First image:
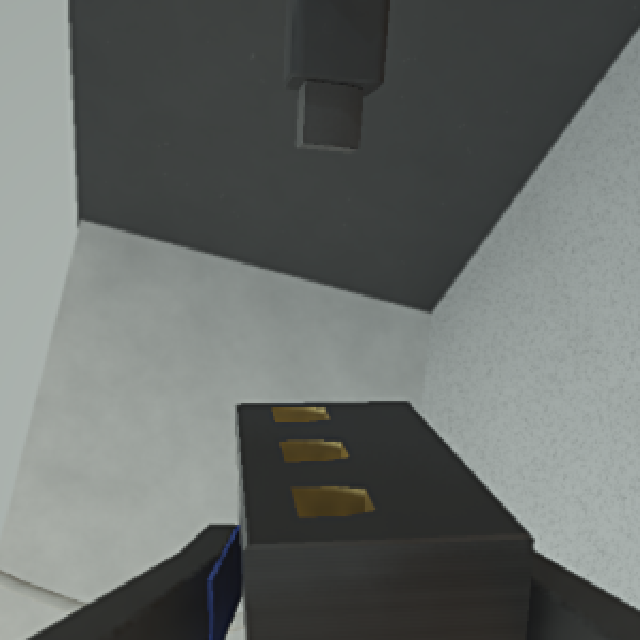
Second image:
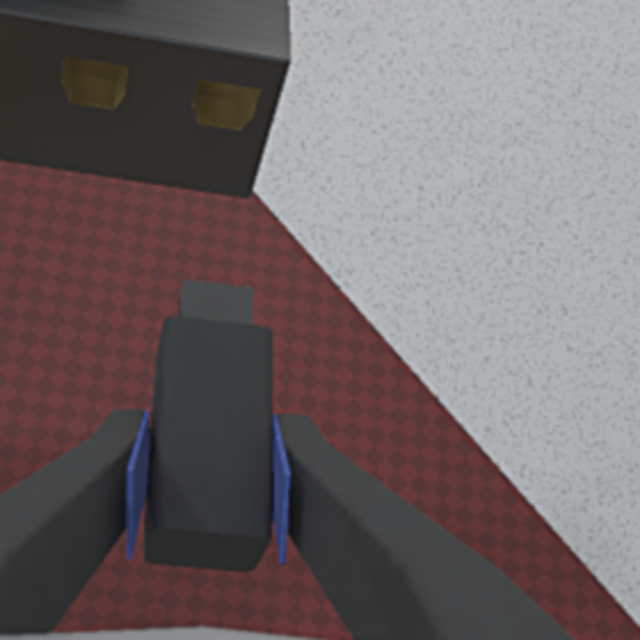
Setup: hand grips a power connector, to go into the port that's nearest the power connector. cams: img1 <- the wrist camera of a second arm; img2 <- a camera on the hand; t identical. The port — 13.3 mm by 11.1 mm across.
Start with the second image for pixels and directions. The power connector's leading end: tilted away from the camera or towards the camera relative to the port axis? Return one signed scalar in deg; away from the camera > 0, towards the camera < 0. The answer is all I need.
-4

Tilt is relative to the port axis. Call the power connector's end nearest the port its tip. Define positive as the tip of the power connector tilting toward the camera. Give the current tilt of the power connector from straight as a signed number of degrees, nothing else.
4

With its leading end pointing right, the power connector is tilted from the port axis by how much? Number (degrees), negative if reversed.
0

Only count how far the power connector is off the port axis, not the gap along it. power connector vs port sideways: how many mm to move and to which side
1.0 mm, right

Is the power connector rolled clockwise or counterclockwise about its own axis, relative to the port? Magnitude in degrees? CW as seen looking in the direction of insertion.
Counterclockwise, 1 deg

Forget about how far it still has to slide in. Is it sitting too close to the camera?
No
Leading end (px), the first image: [327, 148]
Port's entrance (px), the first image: [300, 414]
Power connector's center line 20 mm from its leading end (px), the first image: [335, 25]
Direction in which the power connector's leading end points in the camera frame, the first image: [-0.08, 0.94, 0.34]
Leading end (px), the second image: [213, 300]
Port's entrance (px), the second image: [223, 106]
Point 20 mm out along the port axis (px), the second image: [222, 169]
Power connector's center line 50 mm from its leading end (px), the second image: [206, 549]
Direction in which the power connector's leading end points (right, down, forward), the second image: [0.03, -0.86, 0.50]
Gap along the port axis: 49.9 mm
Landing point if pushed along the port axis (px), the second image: [218, 126]
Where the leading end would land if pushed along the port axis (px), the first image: [326, 413]

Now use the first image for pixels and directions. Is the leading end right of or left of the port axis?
Right

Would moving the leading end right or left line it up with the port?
Left

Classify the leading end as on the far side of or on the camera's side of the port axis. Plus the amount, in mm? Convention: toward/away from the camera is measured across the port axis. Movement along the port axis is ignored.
Far side, 0.4 mm
